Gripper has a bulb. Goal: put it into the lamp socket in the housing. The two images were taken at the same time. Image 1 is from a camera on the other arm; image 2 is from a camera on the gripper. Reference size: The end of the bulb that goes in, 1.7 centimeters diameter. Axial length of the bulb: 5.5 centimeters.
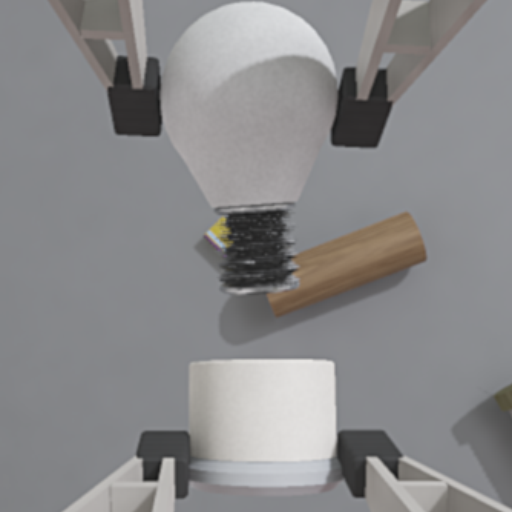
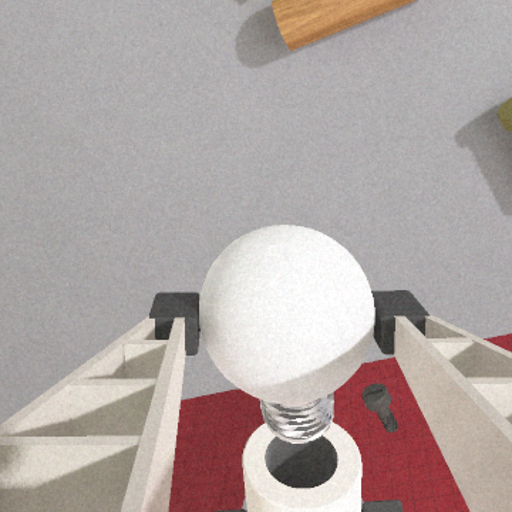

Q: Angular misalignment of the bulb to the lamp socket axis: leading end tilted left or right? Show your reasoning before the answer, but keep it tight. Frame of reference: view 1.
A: Leading end at [259, 289]
50 mm back along its center line: [244, 31]
If it were straight, that would be at [255, 53]
The difference has a component of 10.8 px left
At about 4.97 px/mm, that's 10.8 / 4.97 = 2.2 mm
Its back end leans asin(2.2 / 50) = 3° that way, so its leading end points right
So: Right

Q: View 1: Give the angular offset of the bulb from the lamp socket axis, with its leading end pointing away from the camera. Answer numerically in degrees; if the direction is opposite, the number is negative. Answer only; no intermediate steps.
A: 15
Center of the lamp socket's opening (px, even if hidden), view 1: [261, 362]
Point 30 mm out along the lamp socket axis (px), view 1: [259, 215]
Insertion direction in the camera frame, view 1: [0.00, 0.99, -0.11]
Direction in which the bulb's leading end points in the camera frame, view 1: [0.07, 0.99, 0.14]
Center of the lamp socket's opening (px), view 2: [301, 457]
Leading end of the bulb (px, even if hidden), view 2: [298, 411]
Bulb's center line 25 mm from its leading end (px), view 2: [290, 348]
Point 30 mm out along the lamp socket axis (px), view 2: [296, 361]
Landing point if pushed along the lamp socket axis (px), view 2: [300, 456]
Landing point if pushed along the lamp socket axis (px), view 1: [260, 362]

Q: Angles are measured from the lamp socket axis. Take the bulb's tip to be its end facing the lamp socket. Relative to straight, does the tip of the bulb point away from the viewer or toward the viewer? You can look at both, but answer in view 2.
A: away

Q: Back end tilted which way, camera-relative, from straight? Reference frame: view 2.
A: Toward the camera.

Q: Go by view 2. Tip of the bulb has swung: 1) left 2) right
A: 2

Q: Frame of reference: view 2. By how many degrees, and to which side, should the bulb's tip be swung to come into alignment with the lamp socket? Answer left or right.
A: 2 degrees, left
